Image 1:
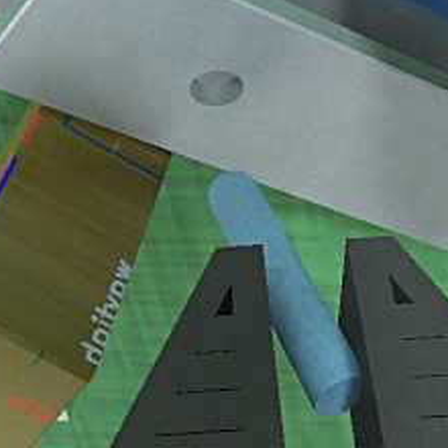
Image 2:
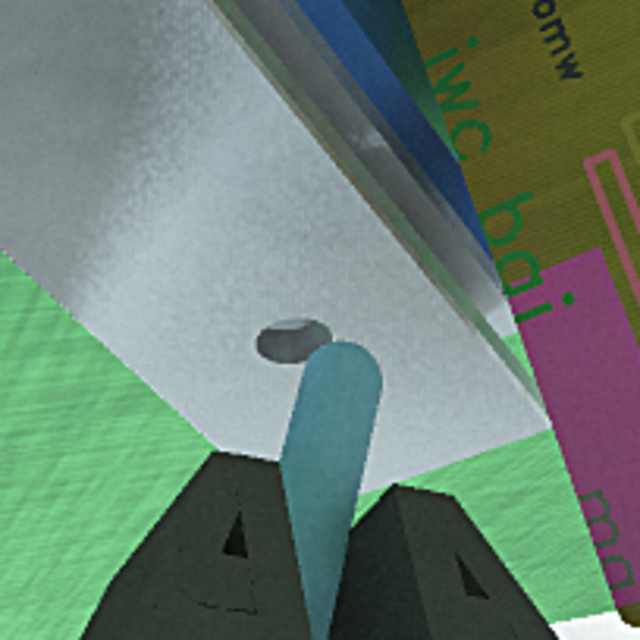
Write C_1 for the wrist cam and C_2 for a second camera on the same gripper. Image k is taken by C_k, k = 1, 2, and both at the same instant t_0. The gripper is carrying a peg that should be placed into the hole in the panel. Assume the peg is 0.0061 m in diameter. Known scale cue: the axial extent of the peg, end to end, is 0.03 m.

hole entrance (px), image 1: (216, 88)
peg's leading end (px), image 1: (225, 178)
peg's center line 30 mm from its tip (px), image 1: (341, 394)
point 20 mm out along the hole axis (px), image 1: (228, 235)
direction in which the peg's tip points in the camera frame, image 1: [-0.37, -0.56, 0.74]
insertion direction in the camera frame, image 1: [-0.05, -0.68, 0.73]
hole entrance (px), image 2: (293, 341)
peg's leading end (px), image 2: (349, 351)
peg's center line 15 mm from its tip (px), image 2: (309, 514)
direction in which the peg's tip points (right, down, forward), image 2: [0.29, -0.63, 0.72]
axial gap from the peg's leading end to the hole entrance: 6.8 mm
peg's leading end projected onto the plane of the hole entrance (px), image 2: (337, 280)
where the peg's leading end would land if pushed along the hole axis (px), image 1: (221, 132)

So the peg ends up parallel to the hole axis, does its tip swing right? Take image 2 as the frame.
no

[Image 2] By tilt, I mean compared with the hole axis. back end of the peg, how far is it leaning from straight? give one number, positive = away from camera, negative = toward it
-6.2°

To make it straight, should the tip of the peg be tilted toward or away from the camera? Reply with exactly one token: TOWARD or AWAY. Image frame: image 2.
TOWARD

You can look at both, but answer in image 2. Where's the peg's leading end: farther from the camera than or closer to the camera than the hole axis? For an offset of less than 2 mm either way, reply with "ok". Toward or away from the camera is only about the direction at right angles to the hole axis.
closer

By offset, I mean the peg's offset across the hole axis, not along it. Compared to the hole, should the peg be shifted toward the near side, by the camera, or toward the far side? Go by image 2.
Toward the far side, 7.3 mm.

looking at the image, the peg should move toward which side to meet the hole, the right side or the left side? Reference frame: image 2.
the left side
